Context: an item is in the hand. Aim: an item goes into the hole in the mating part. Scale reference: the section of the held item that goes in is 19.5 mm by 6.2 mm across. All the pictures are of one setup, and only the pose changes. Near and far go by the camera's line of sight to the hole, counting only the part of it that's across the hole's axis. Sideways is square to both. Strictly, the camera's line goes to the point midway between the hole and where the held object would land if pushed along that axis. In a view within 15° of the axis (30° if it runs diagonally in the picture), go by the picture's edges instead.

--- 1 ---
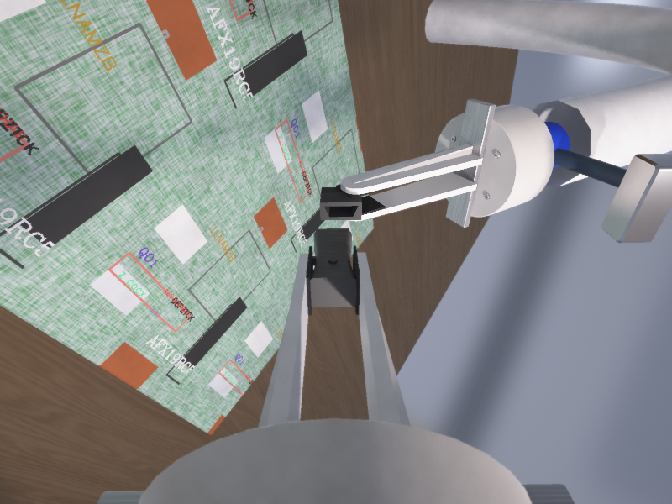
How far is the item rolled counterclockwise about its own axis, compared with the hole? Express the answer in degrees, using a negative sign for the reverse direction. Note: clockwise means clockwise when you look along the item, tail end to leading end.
0
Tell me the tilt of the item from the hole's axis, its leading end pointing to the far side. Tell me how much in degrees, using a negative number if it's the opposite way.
+6
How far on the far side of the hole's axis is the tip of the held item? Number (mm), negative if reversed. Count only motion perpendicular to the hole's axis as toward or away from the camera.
-0.8
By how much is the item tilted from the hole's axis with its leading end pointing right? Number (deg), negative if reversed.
-1
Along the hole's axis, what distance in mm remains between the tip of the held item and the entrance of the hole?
28.0 mm

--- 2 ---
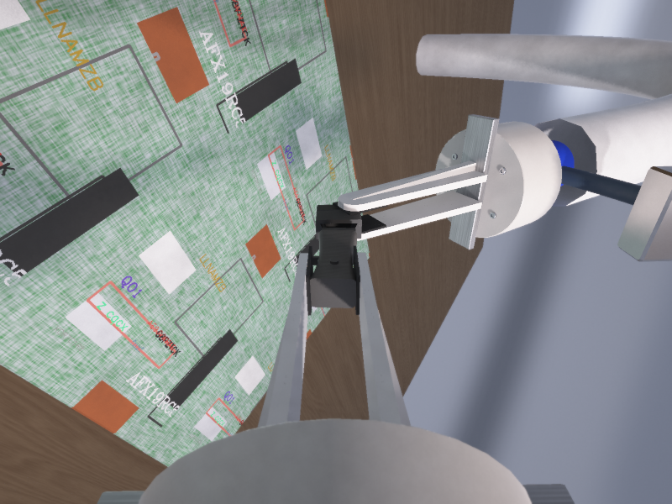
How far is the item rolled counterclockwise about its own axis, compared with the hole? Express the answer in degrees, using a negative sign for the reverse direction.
0
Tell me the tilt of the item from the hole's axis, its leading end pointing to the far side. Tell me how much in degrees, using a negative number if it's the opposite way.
0
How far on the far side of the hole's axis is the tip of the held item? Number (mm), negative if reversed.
-0.1
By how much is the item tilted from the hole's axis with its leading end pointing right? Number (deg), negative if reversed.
+4
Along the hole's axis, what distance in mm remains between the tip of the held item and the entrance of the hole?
3.5 mm

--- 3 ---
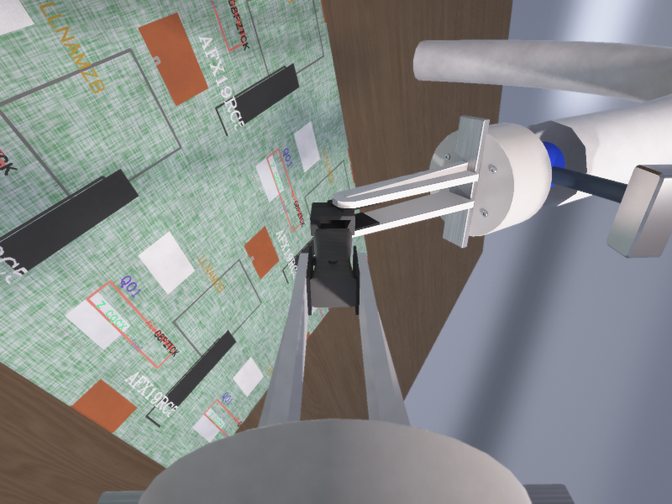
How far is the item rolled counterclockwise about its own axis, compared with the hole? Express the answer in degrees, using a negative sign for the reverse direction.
0
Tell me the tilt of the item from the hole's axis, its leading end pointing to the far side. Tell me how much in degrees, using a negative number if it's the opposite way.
0
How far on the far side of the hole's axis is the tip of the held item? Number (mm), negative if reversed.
0.0
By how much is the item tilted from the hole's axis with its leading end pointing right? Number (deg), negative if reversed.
0
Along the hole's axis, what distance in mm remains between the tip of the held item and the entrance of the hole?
9.7 mm

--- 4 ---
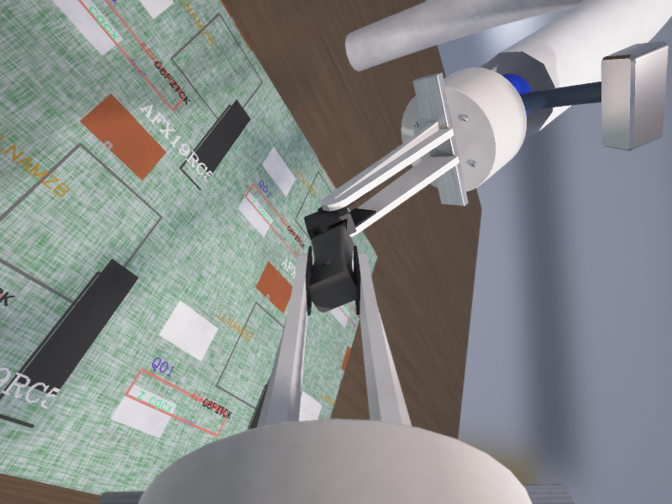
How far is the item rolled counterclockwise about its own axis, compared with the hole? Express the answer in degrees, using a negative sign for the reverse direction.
+7
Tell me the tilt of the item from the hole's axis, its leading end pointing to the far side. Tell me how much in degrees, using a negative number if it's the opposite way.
0
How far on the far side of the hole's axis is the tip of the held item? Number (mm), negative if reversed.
+0.5
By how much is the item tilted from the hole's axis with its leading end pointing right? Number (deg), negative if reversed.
+10
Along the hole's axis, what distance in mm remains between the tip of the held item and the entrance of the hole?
1.7 mm

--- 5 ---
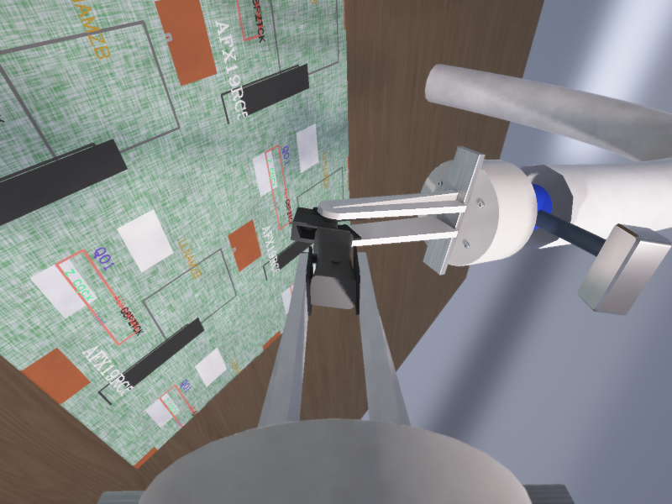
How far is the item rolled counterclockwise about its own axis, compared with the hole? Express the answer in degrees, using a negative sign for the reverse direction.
-1
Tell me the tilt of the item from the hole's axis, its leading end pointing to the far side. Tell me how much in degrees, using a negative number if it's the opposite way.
0
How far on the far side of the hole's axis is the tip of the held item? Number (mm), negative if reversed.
-5.5
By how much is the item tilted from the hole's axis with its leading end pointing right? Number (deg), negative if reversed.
-3
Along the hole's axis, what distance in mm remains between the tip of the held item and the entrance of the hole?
6.1 mm

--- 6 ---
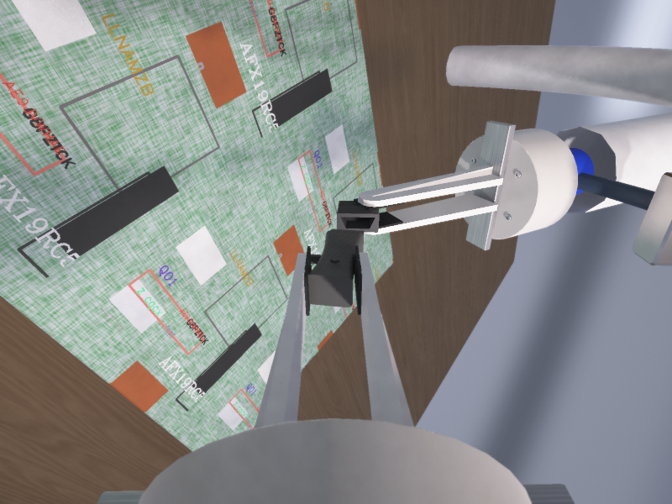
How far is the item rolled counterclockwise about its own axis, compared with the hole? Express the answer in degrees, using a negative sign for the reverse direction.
0
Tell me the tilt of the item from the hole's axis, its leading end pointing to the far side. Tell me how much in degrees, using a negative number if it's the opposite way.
0
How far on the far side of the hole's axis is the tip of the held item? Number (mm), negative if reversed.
-2.8
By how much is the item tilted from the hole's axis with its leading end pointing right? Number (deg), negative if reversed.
+5
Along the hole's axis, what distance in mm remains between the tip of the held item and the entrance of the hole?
23.9 mm

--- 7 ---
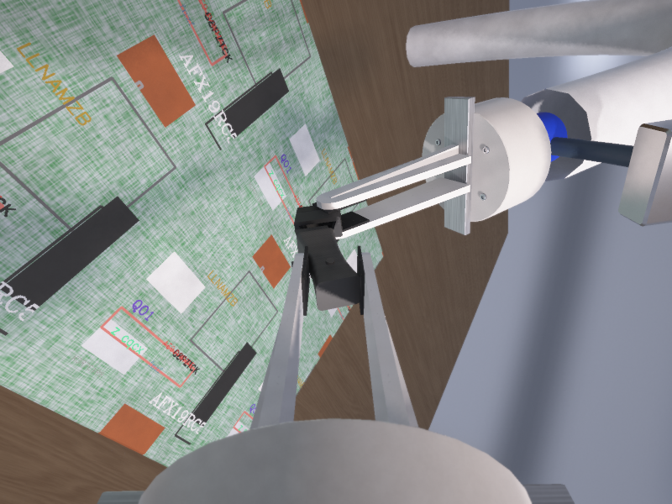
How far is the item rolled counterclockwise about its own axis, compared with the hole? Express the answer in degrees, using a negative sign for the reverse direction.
-6
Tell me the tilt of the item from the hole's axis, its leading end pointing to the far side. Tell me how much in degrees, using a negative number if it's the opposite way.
-1
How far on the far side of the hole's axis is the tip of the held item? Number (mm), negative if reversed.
+0.7
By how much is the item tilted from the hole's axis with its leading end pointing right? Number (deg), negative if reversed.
-15
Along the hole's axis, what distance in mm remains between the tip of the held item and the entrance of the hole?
2.7 mm

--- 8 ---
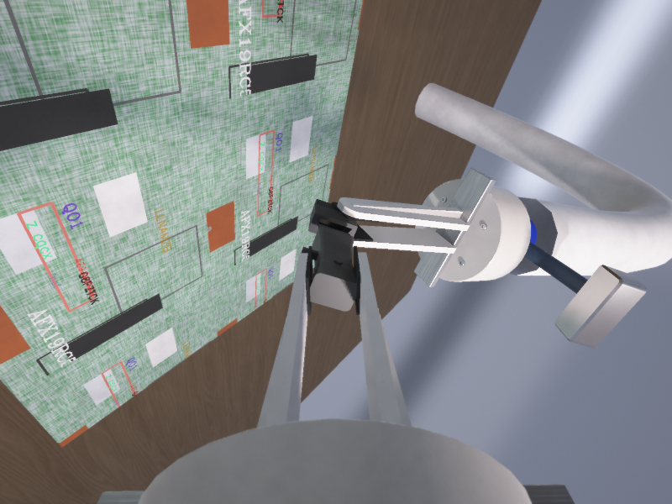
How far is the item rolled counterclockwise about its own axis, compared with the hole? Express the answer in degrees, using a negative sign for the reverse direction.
0
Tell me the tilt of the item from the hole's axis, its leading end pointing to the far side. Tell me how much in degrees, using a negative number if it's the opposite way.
-1
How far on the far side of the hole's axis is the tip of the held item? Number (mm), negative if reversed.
+0.2
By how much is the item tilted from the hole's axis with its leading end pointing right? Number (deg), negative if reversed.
0
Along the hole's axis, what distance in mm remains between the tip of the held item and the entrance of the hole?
5.4 mm
